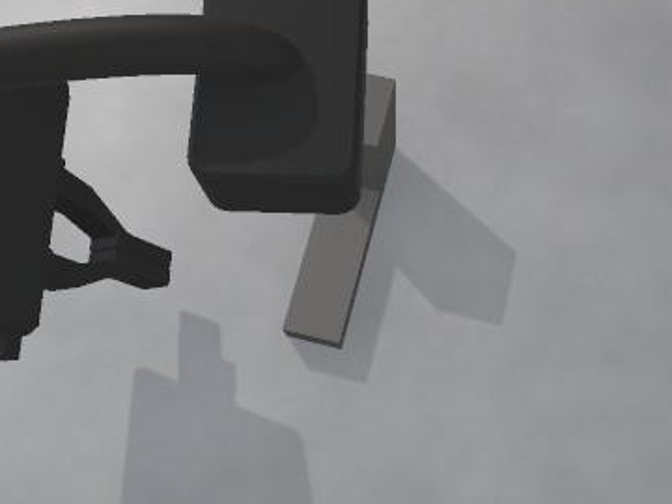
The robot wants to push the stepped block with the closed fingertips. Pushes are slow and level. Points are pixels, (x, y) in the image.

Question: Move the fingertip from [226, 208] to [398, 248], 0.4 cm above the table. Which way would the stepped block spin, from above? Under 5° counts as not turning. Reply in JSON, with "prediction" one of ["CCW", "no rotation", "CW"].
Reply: {"prediction": "CCW"}
